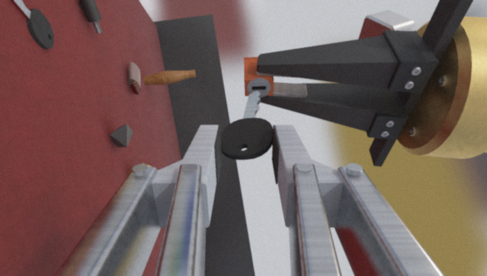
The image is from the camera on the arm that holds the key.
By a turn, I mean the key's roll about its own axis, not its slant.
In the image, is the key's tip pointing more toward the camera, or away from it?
Away

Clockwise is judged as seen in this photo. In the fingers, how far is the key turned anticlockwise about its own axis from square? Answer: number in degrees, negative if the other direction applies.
12
